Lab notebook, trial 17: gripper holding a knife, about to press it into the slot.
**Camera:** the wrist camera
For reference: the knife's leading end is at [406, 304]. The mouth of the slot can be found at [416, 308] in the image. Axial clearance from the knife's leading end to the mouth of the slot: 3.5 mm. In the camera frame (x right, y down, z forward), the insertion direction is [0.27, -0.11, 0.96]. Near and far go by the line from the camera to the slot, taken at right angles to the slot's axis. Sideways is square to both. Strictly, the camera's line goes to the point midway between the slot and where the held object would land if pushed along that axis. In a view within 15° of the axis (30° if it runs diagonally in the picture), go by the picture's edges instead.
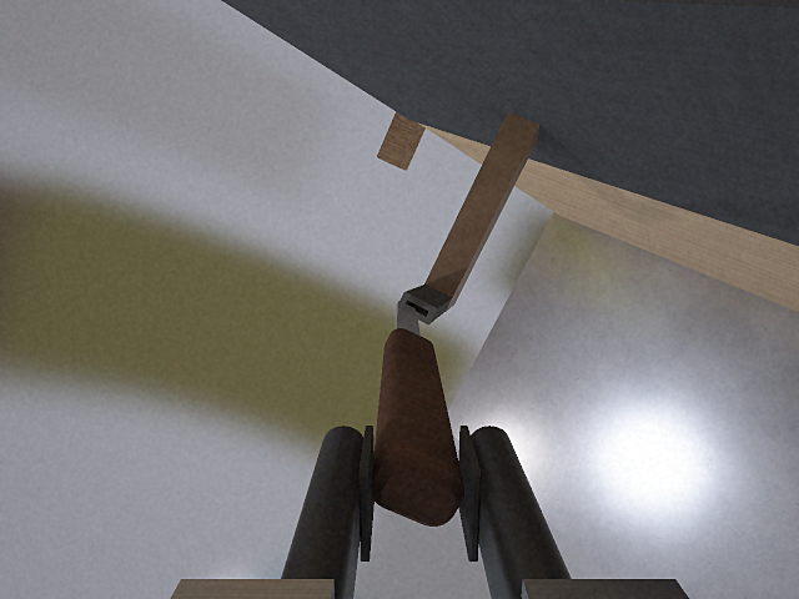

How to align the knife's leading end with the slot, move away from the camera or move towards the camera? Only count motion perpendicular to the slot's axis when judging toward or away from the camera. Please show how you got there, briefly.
Leading end at [406, 304], slot at [416, 308]
Gap along the axis ≈ 3.5 mm
Pushed straight in, it lands at [408, 304]
Its miss has a component of 5.5 px away from the camera
Scale that way ≈ 1.85 px/mm
Offset = 5.5 / 1.85 = 3.0 mm
So: Towards

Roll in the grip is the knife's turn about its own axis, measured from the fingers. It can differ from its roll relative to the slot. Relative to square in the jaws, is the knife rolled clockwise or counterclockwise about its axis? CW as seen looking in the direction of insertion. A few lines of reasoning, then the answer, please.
Across its leading end, its midline runs from [398, 301] to [414, 308]
Square in the fingers, that would run from [397, 304] to [415, 304]
So it's rolled about 26° clockwise
So: Clockwise

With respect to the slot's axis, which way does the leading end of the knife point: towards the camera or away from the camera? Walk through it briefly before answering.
Leading end at [406, 304]
50 mm back along its center line: [408, 334]
If it were straight, that would be at [376, 319]
The difference has a component of 20.1 px towards the camera
At about 2.3 px/mm, that's 20.1 / 2.3 = 8.7 mm
Its rear end leans asin(8.7 / 50) = 10° that way, so its leading end points away from the camera
So: Away

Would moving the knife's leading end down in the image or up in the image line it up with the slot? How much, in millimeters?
Down, 4.0 mm

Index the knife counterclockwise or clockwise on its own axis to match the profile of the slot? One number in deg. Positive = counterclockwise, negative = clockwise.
+1

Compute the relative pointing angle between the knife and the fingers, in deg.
0 degrees

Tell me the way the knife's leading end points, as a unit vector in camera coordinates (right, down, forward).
[0.00, -0.23, 0.97]
